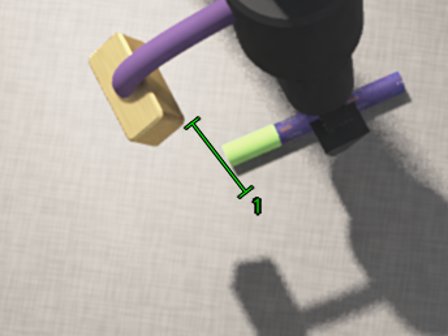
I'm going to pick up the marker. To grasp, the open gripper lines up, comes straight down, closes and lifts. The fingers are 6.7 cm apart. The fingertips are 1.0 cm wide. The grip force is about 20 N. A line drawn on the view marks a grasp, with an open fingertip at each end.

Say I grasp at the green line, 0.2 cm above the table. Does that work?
No
